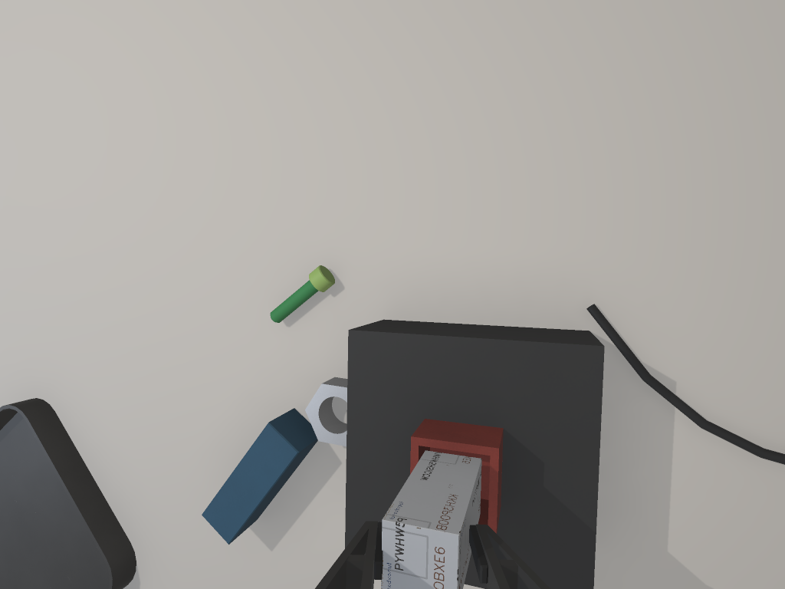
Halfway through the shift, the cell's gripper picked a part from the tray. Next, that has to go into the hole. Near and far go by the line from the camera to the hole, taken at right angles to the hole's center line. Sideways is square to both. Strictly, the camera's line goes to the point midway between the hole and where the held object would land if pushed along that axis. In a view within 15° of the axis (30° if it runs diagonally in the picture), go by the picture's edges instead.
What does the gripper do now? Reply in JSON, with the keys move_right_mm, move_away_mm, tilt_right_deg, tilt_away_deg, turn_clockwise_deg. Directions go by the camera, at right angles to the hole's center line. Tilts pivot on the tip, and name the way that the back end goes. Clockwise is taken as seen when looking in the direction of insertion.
{"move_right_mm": 0.6, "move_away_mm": 1.4, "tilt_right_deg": 0, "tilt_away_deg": 0, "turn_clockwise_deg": 0}
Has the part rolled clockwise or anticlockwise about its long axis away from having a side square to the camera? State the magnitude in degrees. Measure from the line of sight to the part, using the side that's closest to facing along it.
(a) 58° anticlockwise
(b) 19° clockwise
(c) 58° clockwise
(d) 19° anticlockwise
d
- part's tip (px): x=452, y=481
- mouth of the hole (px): x=452, y=485
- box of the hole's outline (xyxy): [417, 445, 490, 527]
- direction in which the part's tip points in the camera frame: [0.30, -0.04, 0.95]
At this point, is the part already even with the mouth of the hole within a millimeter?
yes
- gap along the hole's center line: 0.2 mm
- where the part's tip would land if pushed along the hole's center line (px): x=452, y=481
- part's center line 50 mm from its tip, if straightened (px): x=419, y=563
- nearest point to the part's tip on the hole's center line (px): x=452, y=485
